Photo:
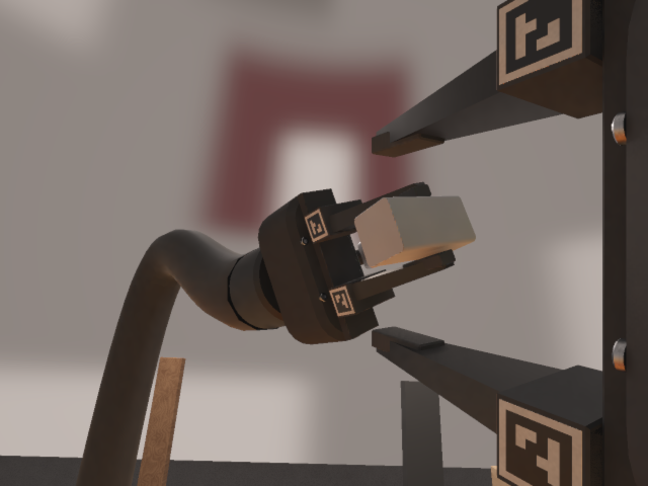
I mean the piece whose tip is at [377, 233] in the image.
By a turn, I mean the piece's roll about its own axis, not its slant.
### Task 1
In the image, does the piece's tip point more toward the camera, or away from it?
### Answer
Toward
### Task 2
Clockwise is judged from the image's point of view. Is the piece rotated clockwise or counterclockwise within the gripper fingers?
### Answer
Counterclockwise
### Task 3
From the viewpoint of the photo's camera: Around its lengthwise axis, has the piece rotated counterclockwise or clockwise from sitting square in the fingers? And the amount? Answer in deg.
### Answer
Counterclockwise, 6°
